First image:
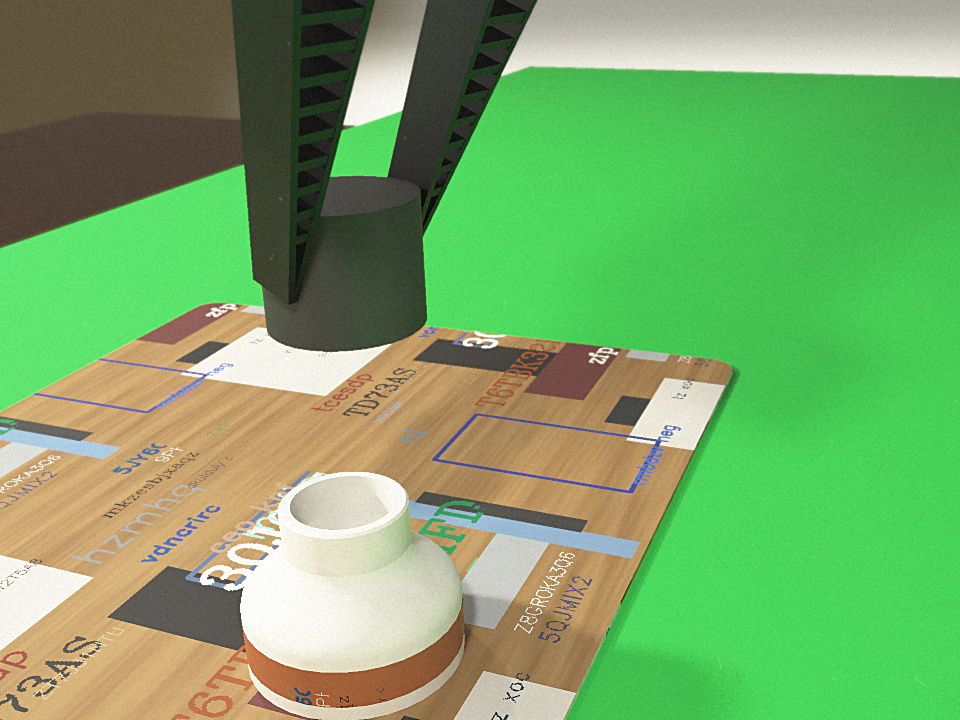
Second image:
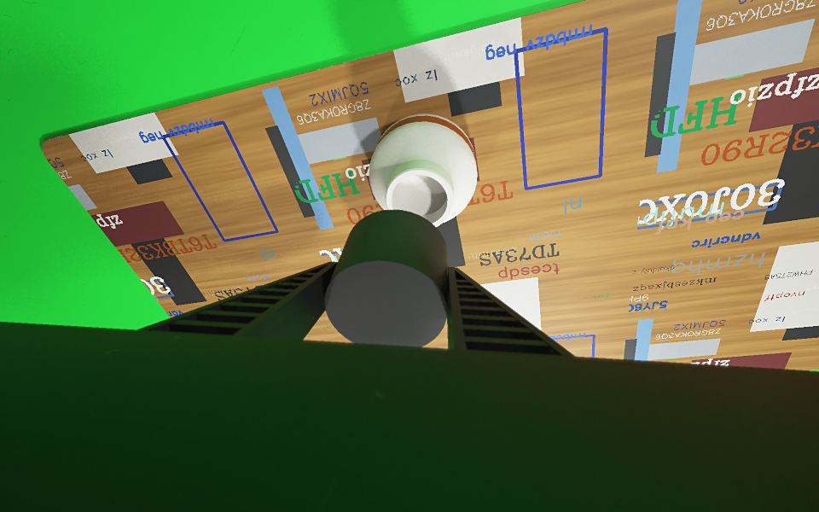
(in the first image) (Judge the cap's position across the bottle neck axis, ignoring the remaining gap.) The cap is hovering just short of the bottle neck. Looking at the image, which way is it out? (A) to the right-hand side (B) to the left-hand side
A
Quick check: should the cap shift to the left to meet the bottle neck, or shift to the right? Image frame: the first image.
It should shift to the left.
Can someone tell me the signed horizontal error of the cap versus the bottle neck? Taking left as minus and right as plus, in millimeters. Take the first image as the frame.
+4.9 mm
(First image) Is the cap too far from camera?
Yes
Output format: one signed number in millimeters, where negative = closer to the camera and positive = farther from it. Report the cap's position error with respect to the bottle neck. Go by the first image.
2.8
